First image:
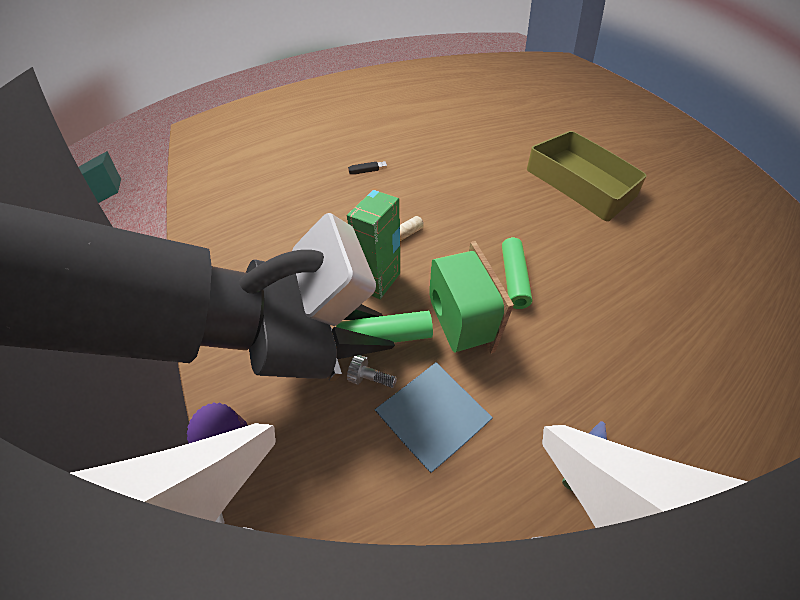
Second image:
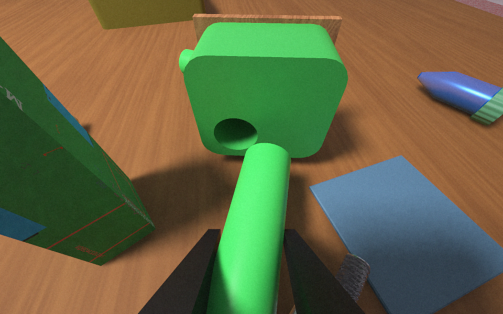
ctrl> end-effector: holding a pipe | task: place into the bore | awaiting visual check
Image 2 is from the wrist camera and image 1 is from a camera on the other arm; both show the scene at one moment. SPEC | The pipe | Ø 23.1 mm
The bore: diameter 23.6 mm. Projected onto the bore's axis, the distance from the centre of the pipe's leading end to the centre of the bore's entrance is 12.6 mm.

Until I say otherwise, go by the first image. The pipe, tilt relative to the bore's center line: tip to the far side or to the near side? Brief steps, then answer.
If it were straight, the pipe would be seen about 77° from end-on
It's seen about 81° from end-on
Its tail end leans 81 - 77 = 4° to the far side, so its tip points to the near side
So: Near side
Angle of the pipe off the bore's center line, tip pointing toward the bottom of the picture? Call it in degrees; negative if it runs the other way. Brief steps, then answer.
Tip at [430, 324]
50 mm back along its center line: [371, 331]
If it were straight, that would be at [372, 339]
The difference has a component of 7.6 px toward the top of the picture
At about 1.2 px/mm, that's 7.6 / 1.2 = 6.3 mm
Its tail end leans asin(6.3 / 50) = 7° that way, so its tip points toward the bottom of the picture
So: 7
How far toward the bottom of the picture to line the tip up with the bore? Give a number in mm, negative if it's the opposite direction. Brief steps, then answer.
Tip at [430, 324], bore at [437, 302]
Gap along the axis ≈ 12.6 mm
Pushed straight in, it lands at [443, 320]
Its miss has a component of 19.0 px toward the bottom of the picture
Scale that way ≈ 1.16 px/mm
Offset = 19.0 / 1.16 = 16.4 mm
So: -16.4
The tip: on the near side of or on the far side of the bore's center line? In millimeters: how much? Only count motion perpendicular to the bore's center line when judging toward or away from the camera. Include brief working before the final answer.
The first image: tip at [430, 324], bore at [437, 302]
The second image: tip at [267, 158], bore at [235, 135]
Let g be the gap along the axis, d the offset away from the first image's camera, and s the offset downward in the first image
s ≈ 16.4 mm
In the first image it looks 10.4 mm out along the axis: 0.97 g + 0.26 d - 0.01 s = 10.4
In the second image it looks 9.3 mm out along the axis: 0.71 g + 0.64 d + 0.28 s = 9.3
Solving: g = 12.7 mm, d = -6.7 mm
So: 6.7 mm to the near side
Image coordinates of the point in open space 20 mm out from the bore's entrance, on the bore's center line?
[415, 308]
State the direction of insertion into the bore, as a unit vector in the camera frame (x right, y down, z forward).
[0.96, -0.24, 0.17]
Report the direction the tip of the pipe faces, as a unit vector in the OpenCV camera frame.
[0.99, -0.12, 0.08]
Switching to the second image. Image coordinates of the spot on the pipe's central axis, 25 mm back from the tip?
[259, 203]
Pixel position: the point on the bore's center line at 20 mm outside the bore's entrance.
[231, 165]
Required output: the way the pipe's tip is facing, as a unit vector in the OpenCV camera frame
[0.20, -0.76, 0.62]
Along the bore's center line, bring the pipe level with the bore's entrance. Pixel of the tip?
[267, 140]
